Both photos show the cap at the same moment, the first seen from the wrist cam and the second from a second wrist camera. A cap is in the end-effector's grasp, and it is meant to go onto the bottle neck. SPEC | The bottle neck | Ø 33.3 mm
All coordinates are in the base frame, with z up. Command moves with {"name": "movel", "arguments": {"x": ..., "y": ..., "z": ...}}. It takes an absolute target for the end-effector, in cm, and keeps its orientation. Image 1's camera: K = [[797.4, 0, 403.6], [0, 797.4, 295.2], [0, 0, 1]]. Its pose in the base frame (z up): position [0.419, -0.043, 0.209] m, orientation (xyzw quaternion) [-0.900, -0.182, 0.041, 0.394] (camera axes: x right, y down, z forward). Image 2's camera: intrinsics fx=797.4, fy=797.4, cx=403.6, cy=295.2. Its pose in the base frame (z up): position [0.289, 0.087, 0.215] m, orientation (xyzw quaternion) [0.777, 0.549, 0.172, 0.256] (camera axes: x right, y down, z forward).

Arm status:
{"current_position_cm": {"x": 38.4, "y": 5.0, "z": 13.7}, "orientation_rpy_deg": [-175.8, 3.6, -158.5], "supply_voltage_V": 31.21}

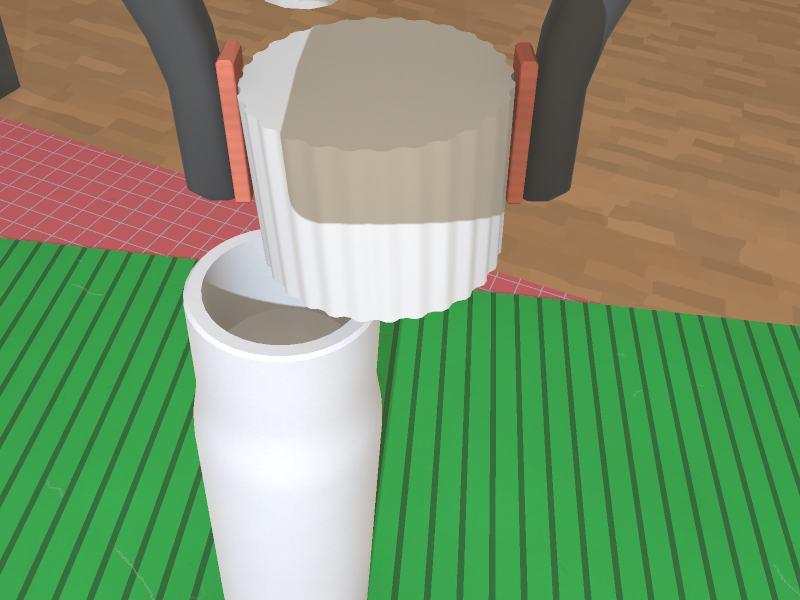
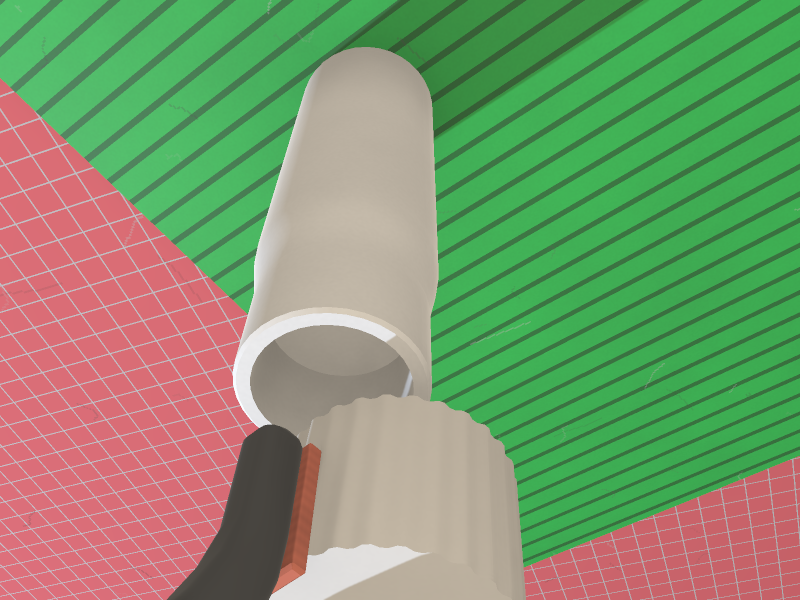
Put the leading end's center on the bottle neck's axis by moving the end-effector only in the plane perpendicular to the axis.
{"name": "movel", "arguments": {"x": 36.9, "y": 4.3, "z": 13.7}}
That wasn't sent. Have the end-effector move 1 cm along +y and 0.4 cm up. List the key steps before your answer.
Now at {"x": 38.4, "y": 5.0, "z": 13.7}
Move by {"x": 0.0, "y": 1.0, "z": 0.4}
x: 38.4 + 0.0 = 38.4
y: 5.0 + 1.0 = 6.0
z: 13.7 + 0.4 = 14.1
Final answer: {"name": "movel", "arguments": {"x": 38.4, "y": 6.0, "z": 14.1}}
